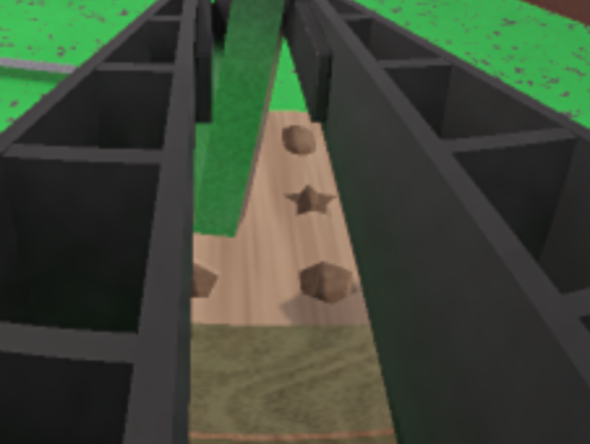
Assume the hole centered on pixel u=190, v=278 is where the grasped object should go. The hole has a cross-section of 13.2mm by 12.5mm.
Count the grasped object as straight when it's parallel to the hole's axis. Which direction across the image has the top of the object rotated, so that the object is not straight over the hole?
Right
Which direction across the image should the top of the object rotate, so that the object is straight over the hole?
Left
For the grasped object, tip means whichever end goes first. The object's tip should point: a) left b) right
b
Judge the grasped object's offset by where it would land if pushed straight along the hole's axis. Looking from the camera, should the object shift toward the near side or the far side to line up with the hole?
Far side
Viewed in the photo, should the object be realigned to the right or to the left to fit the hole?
Left
